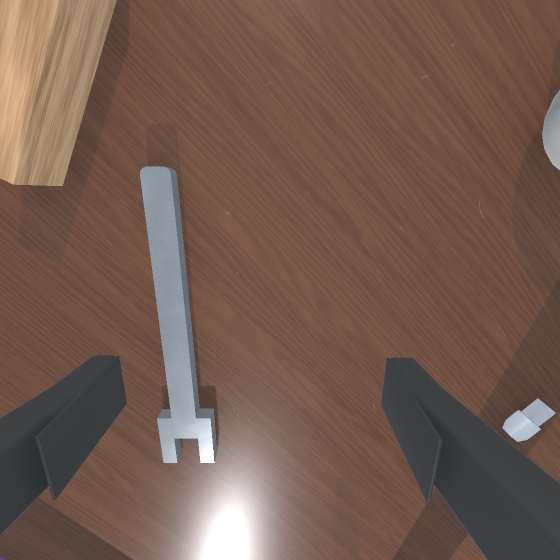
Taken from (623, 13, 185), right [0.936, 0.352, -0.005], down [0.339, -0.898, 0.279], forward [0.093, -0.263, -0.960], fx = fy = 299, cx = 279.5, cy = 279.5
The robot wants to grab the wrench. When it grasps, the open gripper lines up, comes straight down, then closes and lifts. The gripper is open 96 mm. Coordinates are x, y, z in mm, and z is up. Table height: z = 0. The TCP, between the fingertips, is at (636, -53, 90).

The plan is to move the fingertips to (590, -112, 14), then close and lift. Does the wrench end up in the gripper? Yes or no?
No

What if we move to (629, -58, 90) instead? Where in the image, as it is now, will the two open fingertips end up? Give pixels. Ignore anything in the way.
(101, 384) and (360, 386)

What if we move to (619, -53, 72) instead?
(104, 341) and (331, 342)

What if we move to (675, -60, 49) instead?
(233, 366) and (418, 367)

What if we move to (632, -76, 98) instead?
(86, 440) and (352, 442)
